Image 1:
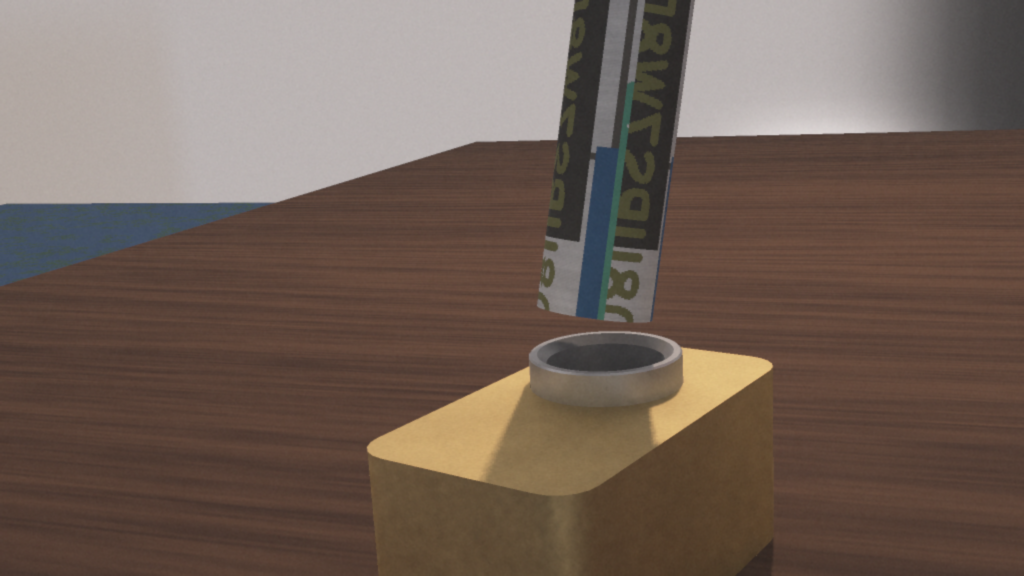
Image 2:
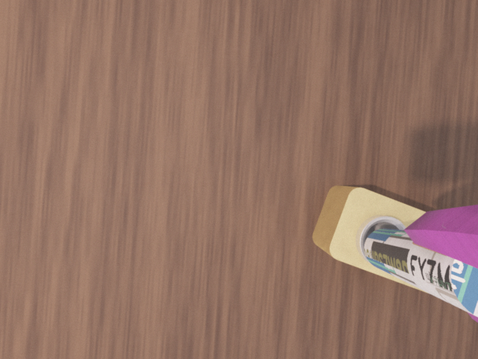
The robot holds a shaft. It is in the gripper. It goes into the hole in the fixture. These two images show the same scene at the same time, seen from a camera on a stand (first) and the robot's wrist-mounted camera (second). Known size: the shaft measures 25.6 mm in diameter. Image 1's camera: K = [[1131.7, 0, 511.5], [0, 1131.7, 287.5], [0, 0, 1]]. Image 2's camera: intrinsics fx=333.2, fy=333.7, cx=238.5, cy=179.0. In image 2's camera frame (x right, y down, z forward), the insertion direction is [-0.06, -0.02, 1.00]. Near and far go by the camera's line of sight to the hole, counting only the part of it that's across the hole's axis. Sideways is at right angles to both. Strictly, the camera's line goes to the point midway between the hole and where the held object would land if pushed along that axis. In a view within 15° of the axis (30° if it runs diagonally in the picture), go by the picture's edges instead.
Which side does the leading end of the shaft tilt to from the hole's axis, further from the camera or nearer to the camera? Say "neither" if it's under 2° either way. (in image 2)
further

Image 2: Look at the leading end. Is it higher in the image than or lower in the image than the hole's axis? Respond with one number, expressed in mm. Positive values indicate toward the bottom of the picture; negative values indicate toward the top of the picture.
+4.1

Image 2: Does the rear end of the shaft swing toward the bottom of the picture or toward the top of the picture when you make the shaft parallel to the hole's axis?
down

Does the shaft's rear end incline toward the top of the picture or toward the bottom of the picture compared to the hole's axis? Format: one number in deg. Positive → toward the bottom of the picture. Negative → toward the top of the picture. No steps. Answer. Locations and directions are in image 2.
-3

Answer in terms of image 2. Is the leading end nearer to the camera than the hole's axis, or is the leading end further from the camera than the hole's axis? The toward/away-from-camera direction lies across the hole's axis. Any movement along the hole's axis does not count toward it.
nearer
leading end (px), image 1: [594, 312]
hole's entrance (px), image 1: [605, 351]
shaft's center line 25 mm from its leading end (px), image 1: [608, 200]
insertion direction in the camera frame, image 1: [0.06, 0.97, 0.22]
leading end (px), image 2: [385, 249]
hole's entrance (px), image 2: [385, 242]
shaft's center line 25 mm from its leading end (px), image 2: [399, 253]
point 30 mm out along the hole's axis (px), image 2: [412, 253]
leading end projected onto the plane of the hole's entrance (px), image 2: [379, 246]
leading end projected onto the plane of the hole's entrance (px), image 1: [595, 345]

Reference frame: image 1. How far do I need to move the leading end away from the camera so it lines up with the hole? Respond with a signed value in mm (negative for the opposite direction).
-4.3

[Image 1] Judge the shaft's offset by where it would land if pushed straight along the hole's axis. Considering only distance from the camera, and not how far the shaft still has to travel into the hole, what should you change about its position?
Move it closer to the camera
